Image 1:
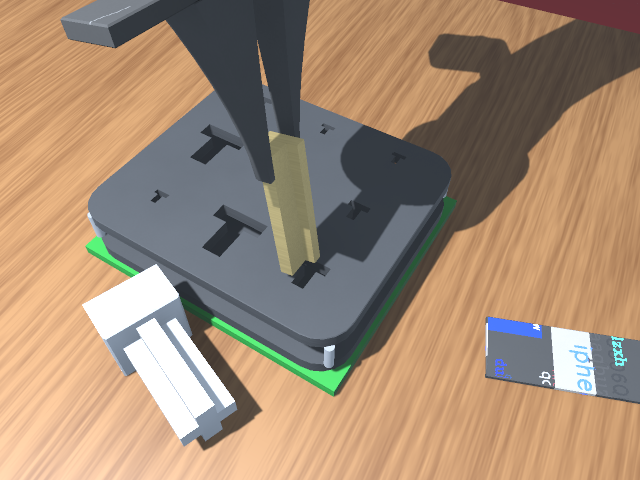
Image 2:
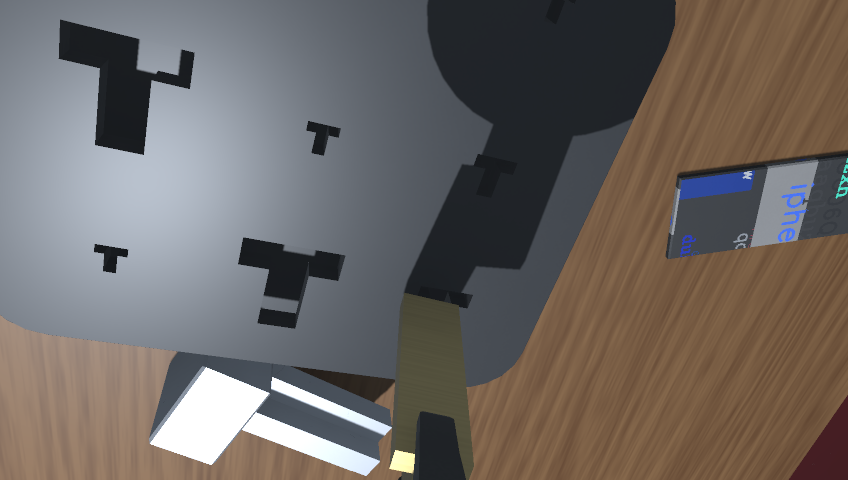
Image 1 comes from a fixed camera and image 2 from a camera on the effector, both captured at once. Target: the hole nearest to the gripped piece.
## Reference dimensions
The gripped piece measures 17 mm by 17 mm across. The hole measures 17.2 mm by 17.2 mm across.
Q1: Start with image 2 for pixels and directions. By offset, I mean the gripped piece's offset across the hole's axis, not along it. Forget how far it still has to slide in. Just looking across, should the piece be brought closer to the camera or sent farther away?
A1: farther away
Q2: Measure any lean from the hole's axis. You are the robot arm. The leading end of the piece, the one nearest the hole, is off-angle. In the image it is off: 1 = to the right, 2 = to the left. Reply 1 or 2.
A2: 1
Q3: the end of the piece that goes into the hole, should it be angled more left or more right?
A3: left
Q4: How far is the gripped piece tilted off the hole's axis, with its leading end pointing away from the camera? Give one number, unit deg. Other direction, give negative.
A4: 9
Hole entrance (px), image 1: (306, 273)
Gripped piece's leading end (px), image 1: (296, 262)
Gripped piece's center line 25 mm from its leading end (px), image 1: (289, 223)
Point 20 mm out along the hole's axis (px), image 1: (306, 248)
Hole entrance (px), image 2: (438, 312)
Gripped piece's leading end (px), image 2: (424, 322)
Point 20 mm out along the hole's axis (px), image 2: (449, 354)
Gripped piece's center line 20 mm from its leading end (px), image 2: (424, 360)
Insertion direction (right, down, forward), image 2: [-0.14, -0.52, 0.84]
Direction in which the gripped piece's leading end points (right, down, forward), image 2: [0.00, -0.41, 0.91]
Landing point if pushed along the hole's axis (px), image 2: (421, 310)
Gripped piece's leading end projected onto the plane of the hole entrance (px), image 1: (296, 269)
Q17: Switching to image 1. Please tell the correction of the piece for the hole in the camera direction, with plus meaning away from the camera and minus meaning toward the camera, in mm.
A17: -2.8 mm
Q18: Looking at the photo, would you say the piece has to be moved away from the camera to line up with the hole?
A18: No
